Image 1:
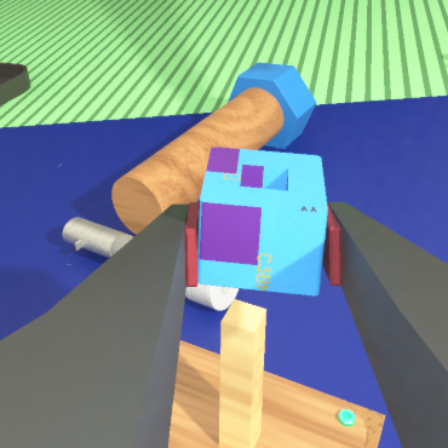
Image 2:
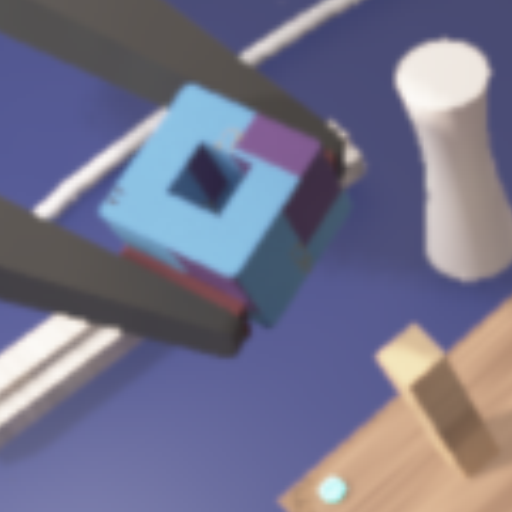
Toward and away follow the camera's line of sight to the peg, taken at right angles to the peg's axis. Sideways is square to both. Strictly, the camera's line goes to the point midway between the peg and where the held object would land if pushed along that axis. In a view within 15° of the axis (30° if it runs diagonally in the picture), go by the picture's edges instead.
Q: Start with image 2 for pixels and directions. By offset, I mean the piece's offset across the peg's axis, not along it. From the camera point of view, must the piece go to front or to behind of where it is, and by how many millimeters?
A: To front, 12 mm

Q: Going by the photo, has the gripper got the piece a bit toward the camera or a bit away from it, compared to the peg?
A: A bit away from the camera, 12 mm.

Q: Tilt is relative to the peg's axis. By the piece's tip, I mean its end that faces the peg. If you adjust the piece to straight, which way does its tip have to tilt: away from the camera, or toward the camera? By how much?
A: Toward the camera, 5 degrees

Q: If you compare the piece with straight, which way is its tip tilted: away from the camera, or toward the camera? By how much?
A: Away from the camera, 5 degrees

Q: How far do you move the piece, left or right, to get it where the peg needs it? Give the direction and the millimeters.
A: 10 mm right

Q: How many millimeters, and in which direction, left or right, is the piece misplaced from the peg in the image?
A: 10 mm, left

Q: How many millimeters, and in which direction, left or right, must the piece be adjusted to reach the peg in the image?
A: 10 mm, right

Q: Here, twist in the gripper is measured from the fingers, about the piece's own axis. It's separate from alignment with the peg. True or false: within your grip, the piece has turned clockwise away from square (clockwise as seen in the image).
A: True

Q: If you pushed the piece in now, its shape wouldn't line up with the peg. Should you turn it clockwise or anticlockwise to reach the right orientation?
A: Turn it clockwise.

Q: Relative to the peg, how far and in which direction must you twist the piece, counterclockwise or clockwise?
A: Twist it 19° clockwise.

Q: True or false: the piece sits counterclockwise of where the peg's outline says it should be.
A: True.
